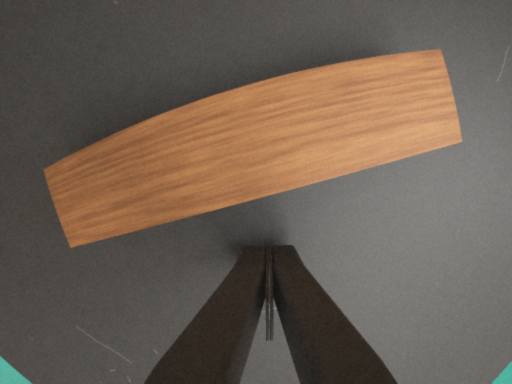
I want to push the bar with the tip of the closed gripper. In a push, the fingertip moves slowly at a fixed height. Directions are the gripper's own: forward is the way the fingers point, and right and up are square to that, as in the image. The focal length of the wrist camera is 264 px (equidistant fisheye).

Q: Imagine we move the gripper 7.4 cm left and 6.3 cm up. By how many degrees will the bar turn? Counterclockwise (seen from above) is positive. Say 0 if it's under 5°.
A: -33
